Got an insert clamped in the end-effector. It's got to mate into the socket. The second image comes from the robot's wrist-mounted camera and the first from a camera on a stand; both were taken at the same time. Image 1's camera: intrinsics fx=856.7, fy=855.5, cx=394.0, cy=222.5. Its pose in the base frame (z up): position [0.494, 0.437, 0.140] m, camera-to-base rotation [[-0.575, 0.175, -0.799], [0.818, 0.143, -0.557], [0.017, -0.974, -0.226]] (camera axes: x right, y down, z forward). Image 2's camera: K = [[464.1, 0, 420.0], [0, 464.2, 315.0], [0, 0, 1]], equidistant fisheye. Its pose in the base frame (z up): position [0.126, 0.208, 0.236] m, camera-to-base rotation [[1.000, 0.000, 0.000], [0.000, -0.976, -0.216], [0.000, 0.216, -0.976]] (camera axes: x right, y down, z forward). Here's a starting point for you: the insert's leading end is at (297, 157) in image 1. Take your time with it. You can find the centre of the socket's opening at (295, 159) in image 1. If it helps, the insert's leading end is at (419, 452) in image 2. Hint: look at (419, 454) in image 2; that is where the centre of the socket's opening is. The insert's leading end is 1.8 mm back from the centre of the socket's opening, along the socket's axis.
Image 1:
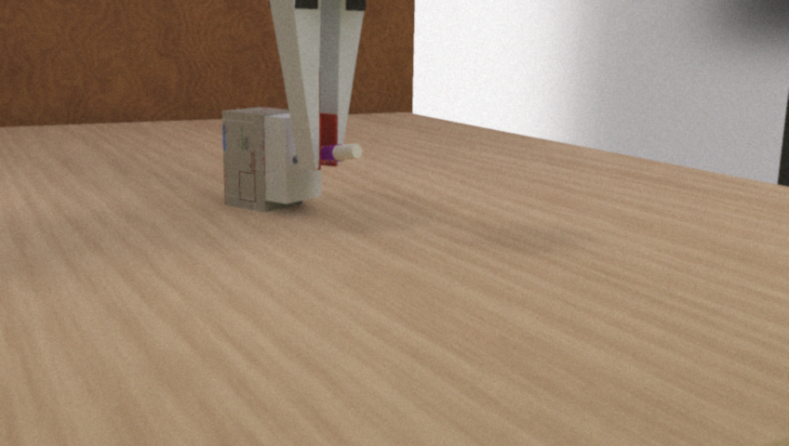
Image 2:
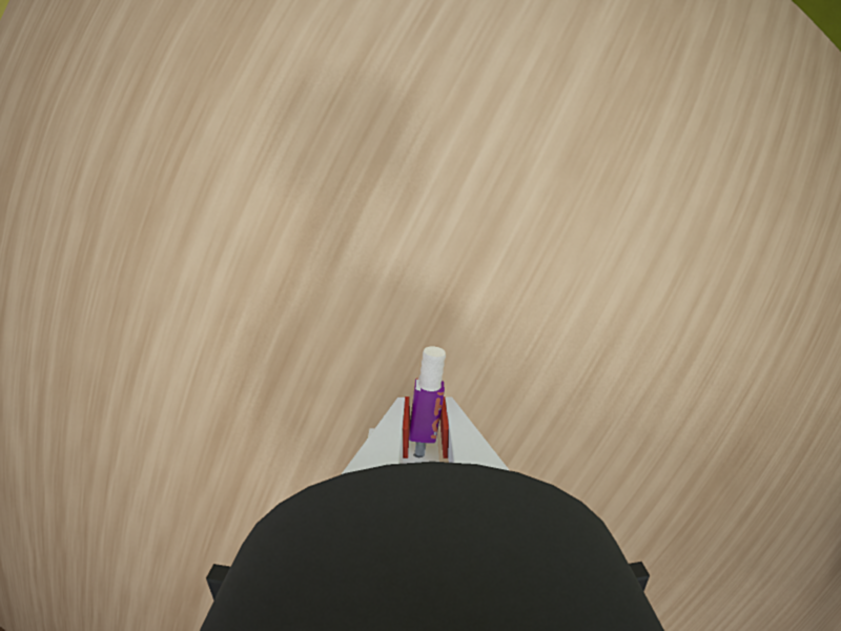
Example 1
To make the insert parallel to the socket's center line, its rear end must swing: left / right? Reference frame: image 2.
Left

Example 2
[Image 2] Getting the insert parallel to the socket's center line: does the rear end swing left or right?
Left

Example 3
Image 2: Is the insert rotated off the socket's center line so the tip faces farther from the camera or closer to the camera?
Farther

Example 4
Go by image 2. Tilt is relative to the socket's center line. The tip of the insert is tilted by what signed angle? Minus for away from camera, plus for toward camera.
-11°

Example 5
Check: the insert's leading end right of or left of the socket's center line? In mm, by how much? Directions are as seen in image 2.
0.3 mm right

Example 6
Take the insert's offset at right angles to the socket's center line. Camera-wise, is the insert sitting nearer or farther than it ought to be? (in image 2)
nearer

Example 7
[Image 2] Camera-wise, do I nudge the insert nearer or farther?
farther
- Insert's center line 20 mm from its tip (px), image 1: (321, 155)
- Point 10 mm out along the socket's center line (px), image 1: (308, 161)
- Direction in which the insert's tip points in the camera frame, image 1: [-0.74, 0.02, 0.68]
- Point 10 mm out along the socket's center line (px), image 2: (419, 434)
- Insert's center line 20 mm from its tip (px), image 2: (425, 414)
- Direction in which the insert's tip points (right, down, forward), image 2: [-0.11, 0.91, 0.40]
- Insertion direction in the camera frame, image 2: [0.00, 0.98, 0.22]
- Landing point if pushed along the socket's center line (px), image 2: (419, 456)
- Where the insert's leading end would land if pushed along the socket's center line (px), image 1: (295, 157)

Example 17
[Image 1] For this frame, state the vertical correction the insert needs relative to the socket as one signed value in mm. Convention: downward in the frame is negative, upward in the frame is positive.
-1.3 mm

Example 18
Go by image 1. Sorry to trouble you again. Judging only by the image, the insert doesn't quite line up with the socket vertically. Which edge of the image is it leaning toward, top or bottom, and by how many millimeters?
Top, 1.3 mm

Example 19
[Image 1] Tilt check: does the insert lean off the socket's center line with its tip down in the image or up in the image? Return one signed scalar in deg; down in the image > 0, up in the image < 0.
9

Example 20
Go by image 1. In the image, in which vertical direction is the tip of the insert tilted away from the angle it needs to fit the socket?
Down
